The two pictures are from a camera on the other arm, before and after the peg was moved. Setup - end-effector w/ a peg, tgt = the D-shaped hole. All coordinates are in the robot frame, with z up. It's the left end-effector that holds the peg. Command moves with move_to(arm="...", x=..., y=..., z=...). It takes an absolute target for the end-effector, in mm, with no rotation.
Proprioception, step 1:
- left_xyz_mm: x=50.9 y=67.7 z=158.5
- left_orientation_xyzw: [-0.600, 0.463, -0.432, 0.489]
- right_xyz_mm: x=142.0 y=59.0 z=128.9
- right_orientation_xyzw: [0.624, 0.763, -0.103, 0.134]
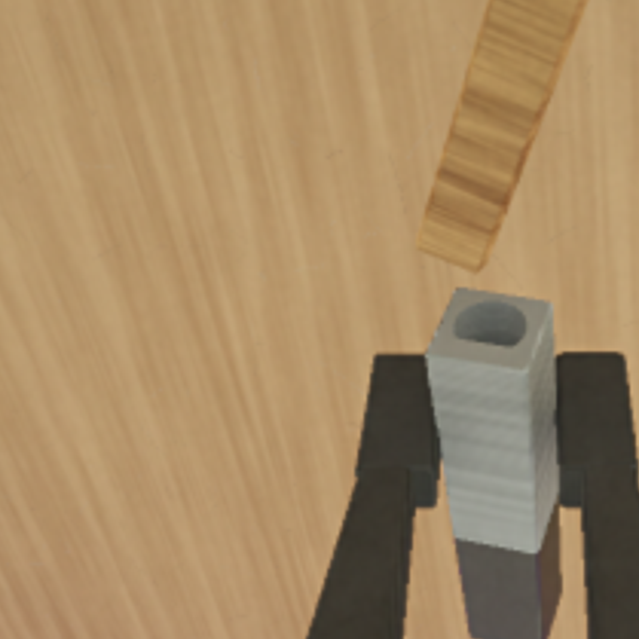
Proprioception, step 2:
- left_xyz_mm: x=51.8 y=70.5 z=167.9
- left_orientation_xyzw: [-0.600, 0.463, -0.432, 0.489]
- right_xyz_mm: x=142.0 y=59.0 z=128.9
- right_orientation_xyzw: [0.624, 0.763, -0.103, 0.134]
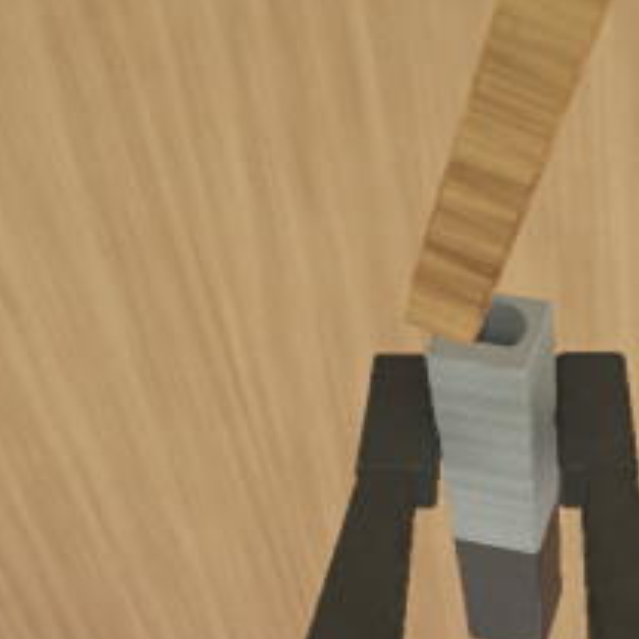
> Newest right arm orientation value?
[0.624, 0.763, -0.103, 0.134]
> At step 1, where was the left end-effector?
x=50.9 y=67.7 z=158.5
